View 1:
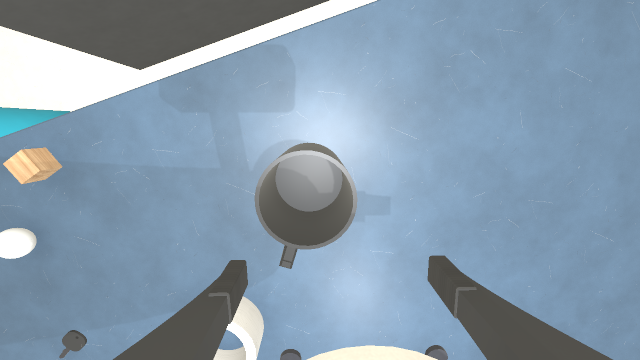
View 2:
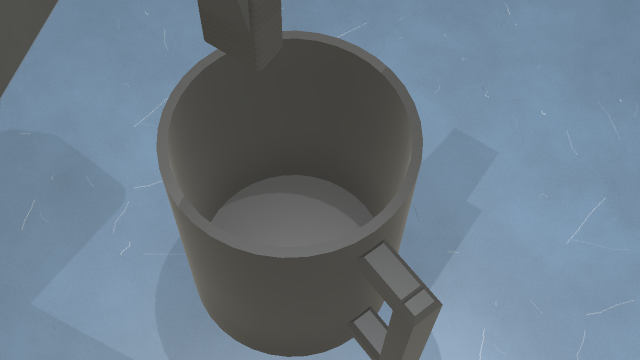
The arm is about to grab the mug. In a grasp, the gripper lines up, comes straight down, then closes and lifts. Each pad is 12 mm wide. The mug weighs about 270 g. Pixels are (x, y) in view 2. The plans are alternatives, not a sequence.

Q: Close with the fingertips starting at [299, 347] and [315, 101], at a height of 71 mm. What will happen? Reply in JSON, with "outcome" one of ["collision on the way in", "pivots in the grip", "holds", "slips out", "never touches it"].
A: {"outcome": "collision on the way in"}

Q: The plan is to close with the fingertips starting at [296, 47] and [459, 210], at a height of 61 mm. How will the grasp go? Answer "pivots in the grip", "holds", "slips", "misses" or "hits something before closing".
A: slips

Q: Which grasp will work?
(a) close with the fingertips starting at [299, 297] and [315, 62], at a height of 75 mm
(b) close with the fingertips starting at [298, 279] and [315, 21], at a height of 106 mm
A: (a)

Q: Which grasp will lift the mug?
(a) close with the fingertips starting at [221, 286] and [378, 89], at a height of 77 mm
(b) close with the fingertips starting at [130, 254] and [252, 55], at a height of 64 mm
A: (a)

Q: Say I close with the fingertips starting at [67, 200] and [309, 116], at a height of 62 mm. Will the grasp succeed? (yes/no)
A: no

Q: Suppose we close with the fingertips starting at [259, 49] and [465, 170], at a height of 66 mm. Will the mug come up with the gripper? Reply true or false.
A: false

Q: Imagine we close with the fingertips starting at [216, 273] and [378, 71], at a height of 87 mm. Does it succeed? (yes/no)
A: yes

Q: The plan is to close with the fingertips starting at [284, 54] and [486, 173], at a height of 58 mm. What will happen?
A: The fingers miss it, and close on air.

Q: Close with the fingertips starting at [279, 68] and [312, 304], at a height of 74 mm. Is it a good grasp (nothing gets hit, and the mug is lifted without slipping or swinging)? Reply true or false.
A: true

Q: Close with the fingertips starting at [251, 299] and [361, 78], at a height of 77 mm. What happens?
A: It's held firmly, and lifts cleanly.
